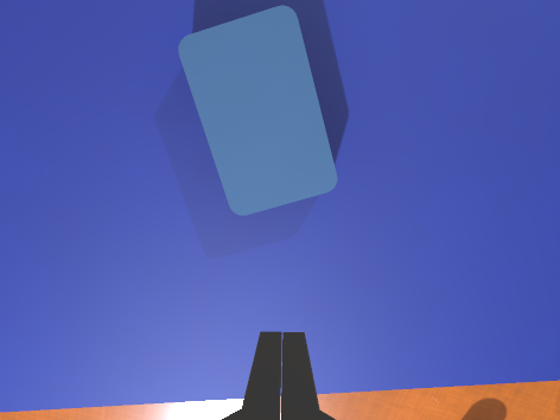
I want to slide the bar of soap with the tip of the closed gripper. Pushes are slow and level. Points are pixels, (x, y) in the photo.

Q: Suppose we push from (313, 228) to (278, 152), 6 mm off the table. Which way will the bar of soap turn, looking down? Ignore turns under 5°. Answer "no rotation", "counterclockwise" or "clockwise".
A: no rotation
